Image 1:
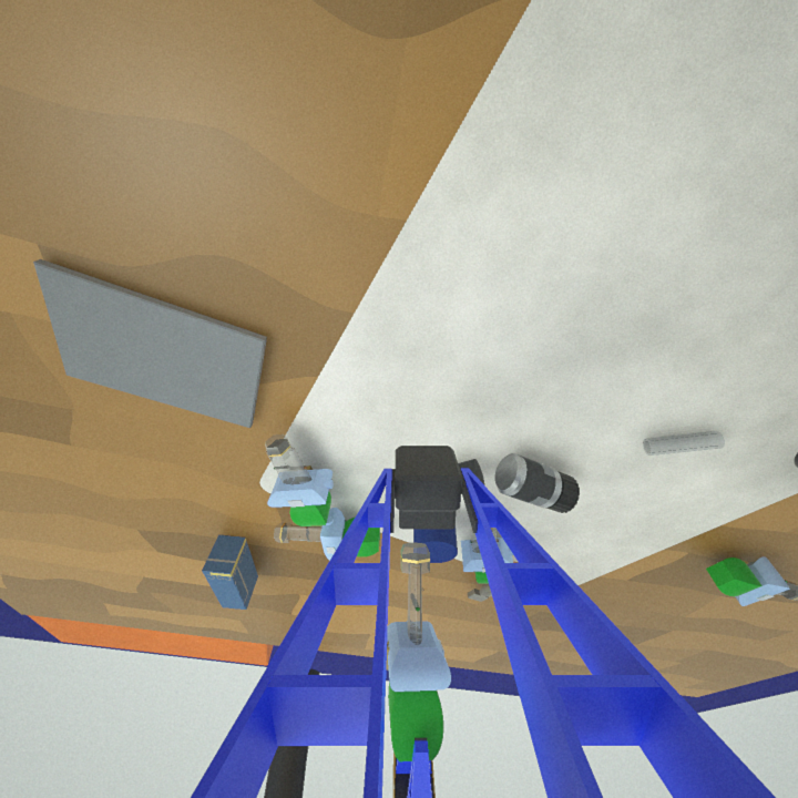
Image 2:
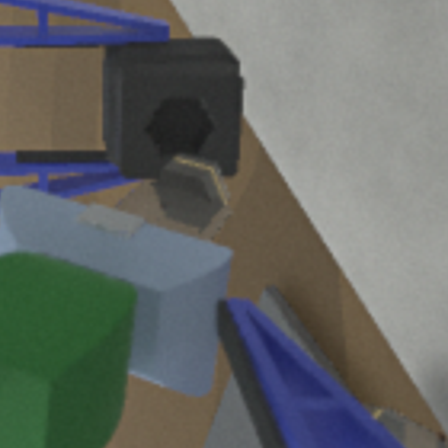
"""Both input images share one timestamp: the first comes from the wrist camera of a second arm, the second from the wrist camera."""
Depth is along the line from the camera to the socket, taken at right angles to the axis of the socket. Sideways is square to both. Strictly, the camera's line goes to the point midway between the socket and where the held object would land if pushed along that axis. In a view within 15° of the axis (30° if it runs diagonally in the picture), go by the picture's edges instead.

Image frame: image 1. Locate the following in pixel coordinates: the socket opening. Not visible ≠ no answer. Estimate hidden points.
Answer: x=425, y=509

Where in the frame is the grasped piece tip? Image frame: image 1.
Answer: x=415, y=545

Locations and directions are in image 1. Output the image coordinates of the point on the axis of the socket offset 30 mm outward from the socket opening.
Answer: x=423, y=565

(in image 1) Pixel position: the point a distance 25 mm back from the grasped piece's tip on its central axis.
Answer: x=414, y=607

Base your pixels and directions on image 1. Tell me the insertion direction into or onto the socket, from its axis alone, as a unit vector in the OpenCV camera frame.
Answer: [0.00, -0.95, -0.33]

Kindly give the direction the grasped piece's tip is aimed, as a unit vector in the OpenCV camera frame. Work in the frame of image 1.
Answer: [0.02, -0.98, 0.19]

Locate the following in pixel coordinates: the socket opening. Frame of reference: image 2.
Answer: x=181, y=127

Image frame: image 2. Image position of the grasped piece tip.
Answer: x=198, y=182

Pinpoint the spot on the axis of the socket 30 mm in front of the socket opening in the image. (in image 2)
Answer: x=211, y=187

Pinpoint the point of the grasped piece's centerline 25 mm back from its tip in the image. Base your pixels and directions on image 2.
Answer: x=148, y=238

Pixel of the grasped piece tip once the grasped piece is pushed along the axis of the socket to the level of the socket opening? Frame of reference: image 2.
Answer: x=181, y=145

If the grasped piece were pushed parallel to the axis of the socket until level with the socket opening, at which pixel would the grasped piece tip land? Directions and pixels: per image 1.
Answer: x=415, y=509

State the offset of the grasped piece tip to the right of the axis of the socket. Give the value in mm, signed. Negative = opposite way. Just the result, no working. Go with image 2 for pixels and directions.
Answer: -2

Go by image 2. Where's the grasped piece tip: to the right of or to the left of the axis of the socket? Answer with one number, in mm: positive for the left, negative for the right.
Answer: 2

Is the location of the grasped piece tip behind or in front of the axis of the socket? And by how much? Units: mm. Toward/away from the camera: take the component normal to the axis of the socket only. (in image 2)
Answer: behind, 4 mm

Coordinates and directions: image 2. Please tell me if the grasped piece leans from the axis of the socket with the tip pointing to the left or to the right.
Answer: right

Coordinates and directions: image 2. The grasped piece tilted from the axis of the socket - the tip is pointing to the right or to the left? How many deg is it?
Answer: right, 27°

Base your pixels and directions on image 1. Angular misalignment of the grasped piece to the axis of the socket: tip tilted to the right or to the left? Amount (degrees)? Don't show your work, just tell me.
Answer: left, 1°

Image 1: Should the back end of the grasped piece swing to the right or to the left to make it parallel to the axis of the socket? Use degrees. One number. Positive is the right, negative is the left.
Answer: -1
